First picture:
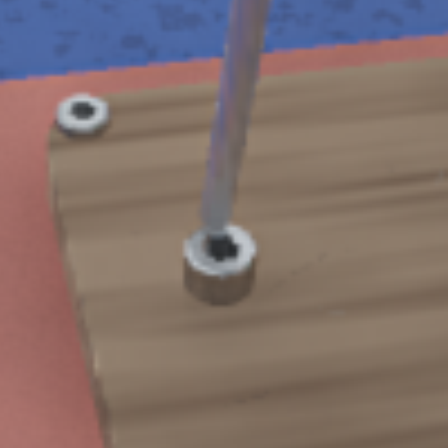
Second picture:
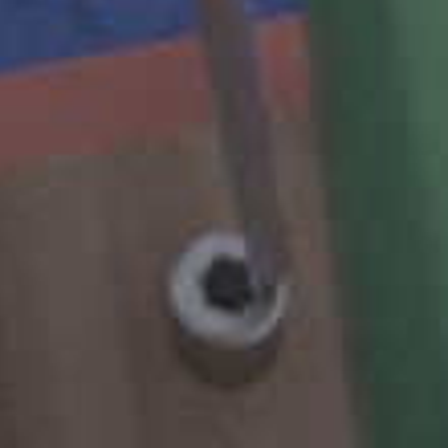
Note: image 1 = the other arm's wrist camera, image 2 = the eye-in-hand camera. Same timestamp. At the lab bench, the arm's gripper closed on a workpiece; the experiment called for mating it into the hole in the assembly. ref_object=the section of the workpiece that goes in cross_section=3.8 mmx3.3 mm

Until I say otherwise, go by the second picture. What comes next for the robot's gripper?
Swing the workpiece's rear end 8.3 deg right and 2.9 deg away from the camera, pivoting on its lower end. Roll it 10.7 deg counterclockwise, as seen from its rear end. Shift the workpiece 3.0 mm left and 1.1 mm towards the camera. Then push it straight in.
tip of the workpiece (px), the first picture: [214, 219]
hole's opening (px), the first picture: [221, 247]
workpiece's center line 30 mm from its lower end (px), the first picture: [244, 42]
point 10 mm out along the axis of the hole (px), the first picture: [227, 184]
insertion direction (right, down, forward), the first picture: [-0.03, 0.73, 0.68]
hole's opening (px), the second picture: [228, 283]
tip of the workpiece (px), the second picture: [270, 260]
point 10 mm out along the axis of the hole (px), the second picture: [230, 192]
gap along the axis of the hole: 1.3 mm
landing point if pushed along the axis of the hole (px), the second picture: [270, 272]
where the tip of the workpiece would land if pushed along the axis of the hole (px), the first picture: [214, 227]
